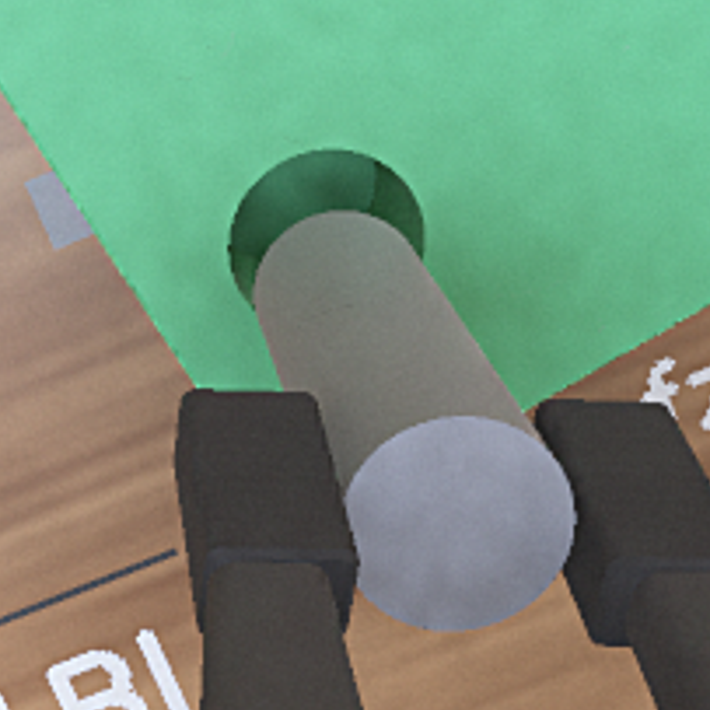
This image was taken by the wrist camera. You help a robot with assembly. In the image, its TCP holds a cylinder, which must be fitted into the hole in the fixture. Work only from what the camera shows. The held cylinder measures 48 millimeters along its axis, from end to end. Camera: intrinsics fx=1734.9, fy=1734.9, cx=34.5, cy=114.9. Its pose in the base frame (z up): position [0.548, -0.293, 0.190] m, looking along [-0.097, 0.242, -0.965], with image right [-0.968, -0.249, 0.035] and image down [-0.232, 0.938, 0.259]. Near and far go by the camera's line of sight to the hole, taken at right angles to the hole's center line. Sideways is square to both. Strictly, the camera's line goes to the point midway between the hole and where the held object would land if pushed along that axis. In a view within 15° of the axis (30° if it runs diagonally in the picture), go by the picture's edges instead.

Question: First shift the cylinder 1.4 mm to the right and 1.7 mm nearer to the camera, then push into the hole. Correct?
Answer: Yes. It's already straight, so go ahead.
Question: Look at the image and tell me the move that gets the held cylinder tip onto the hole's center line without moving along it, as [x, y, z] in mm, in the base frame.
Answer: [0.2, -2.2, 0.0]
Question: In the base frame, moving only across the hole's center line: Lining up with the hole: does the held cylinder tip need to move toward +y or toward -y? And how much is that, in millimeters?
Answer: 2.2 mm -y
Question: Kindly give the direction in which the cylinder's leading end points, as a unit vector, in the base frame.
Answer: [-0.04, 0.01, -1.00]
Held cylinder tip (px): [338, 292]
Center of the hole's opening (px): [326, 244]
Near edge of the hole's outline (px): [279, 163]
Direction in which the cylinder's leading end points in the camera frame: [0.00, -0.24, 0.97]
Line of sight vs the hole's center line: 22.4°
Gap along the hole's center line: 7.9 mm
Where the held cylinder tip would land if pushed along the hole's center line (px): [322, 264]
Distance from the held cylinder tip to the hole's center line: 2.2 mm
